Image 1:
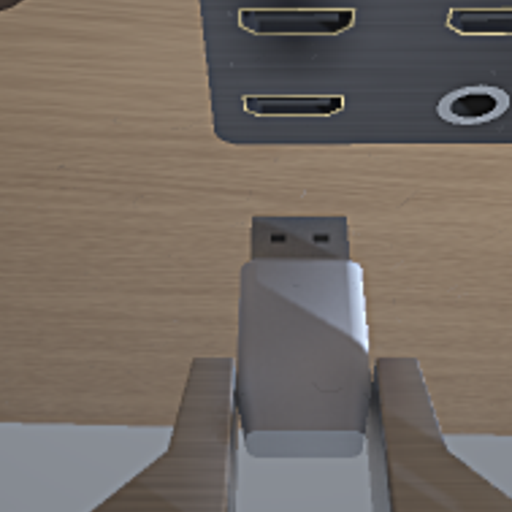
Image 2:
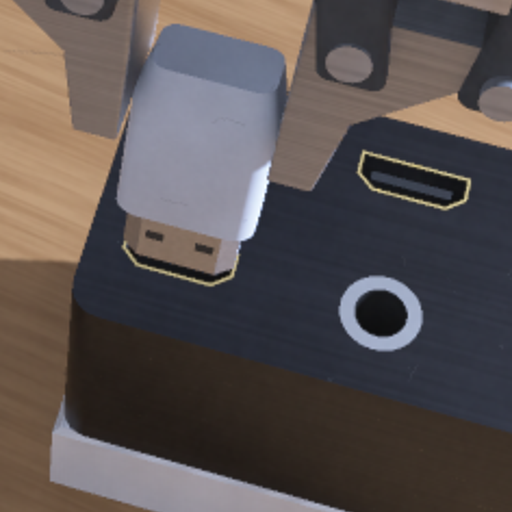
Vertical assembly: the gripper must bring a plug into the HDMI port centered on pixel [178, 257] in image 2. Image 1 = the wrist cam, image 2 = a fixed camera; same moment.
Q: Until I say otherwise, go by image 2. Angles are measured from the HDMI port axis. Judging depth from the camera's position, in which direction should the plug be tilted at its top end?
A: Toward the camera's position
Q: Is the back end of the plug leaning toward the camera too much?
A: No
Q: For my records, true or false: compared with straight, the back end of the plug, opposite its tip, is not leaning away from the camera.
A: False
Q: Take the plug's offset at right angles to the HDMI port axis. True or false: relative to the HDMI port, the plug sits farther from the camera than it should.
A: False
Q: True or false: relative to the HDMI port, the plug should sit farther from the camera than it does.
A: True
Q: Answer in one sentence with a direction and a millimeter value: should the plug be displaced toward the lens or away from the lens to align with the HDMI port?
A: It should be displaced 7.7 mm away from the lens.
